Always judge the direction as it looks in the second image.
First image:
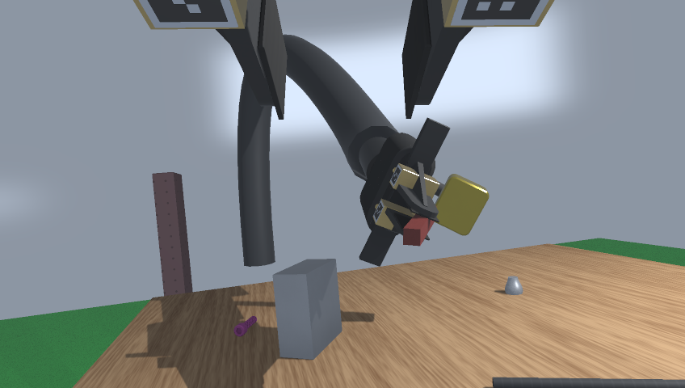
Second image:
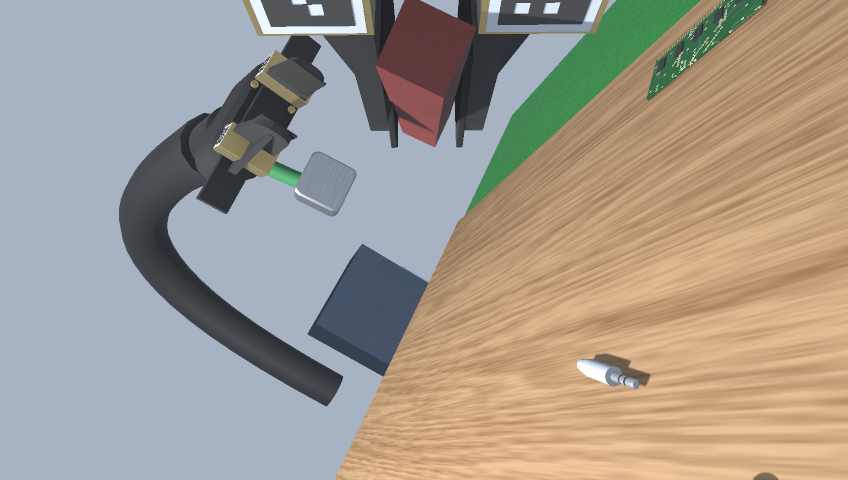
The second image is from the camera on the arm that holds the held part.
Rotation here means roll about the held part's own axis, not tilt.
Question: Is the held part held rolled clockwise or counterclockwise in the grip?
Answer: Clockwise
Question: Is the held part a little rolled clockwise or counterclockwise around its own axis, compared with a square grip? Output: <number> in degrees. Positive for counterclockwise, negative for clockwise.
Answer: -25.4
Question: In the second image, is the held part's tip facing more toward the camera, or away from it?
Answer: Away
